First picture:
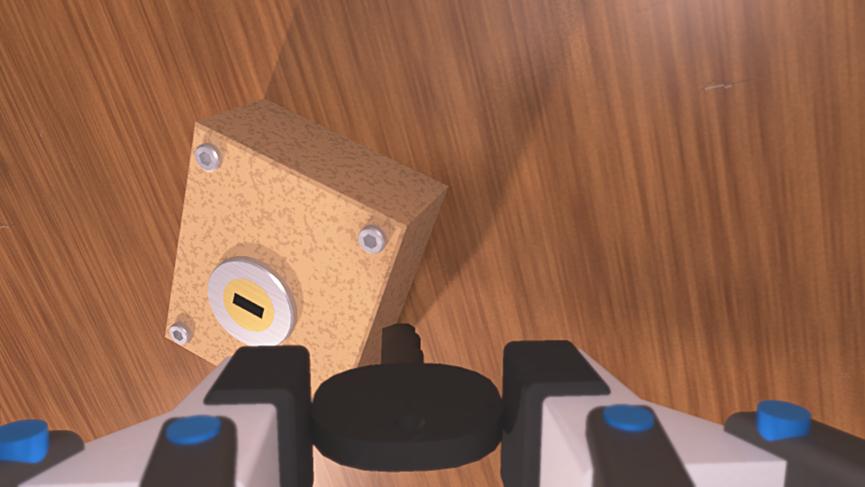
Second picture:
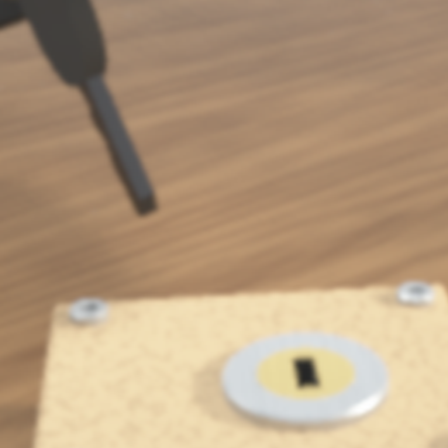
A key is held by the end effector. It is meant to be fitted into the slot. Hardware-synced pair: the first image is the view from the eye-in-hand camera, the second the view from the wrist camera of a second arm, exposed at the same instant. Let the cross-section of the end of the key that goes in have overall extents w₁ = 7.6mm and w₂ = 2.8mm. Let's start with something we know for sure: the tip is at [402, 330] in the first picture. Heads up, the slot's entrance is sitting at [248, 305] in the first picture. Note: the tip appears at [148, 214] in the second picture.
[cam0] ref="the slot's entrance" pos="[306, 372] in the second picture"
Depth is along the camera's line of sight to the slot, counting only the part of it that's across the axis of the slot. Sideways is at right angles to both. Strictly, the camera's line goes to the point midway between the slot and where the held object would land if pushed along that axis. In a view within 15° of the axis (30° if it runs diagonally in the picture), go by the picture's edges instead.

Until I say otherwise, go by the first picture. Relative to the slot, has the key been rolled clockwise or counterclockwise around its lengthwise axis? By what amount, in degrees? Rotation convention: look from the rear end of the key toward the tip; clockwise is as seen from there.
21° counterclockwise
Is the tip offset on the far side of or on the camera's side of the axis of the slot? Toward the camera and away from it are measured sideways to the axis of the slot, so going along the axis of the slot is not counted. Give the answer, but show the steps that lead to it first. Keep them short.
The first picture: tip at [402, 330], slot at [248, 305]
The second picture: tip at [148, 214], slot at [306, 372]
Let g be the gap along the axis, d the offset away from the first picture's camera, and s the offset downward in the first picture
s ≈ 26.0 mm
In the first picture it looks -18.8 mm out along the axis: 0.73 g + 0.68 d - 0.08 s = -18.8
In the second picture it looks -24.9 mm across the axis (right is positive): 0.96 d + 0.27 s = -24.9
Solving: g = 8.1 mm, d = -33.2 mm
Answer: Camera's side
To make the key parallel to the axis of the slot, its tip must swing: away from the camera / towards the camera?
Towards
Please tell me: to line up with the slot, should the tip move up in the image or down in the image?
Up
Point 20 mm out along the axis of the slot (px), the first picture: [189, 352]
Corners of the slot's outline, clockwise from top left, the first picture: [234, 292], [264, 308], [262, 319], [232, 303]
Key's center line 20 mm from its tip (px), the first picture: [404, 368]
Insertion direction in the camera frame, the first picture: [0.34, -0.39, 0.86]
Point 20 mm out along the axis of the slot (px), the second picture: [306, 240]
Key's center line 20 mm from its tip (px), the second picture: [95, 96]
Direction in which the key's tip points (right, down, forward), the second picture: [0.38, 0.91, 0.18]
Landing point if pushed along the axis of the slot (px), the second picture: [151, 261]
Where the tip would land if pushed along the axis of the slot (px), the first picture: [417, 309]
